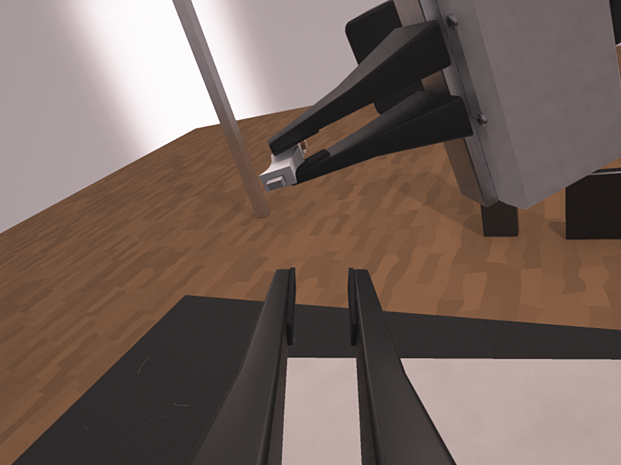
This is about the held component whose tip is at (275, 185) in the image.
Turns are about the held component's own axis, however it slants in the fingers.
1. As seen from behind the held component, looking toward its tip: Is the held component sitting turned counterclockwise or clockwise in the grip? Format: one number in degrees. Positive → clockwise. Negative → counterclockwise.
-6
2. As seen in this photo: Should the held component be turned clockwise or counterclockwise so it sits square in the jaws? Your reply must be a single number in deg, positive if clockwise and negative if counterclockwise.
-6
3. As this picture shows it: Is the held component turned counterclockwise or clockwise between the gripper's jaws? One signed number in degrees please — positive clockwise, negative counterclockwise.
6
